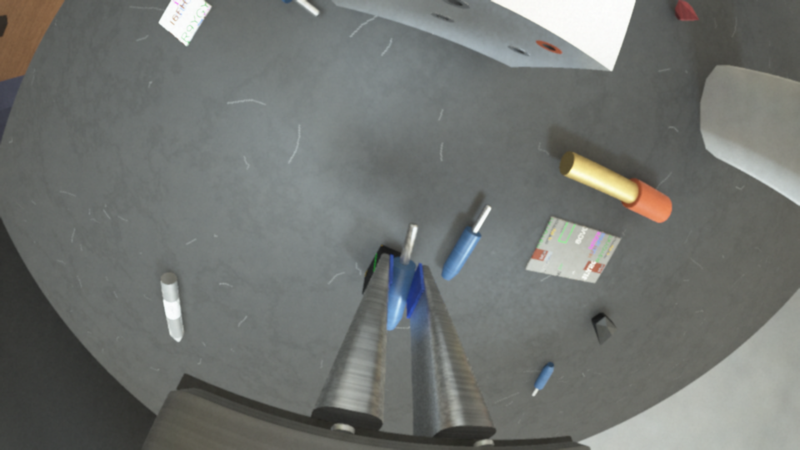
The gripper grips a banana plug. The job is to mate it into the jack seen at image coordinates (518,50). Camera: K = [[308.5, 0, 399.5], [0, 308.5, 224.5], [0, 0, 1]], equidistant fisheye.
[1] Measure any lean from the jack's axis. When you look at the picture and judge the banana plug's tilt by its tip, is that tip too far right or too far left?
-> The tip is too far left.
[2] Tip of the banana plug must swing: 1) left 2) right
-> 2
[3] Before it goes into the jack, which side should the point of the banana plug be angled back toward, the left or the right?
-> It should be angled back toward the right.
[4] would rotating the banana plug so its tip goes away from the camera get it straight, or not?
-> no
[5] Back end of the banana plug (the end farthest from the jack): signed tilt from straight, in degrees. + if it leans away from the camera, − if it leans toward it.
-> -4°
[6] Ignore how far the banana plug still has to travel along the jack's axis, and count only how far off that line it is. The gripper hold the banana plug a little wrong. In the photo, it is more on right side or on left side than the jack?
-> Left side
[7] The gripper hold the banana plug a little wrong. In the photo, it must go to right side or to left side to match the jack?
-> Right side
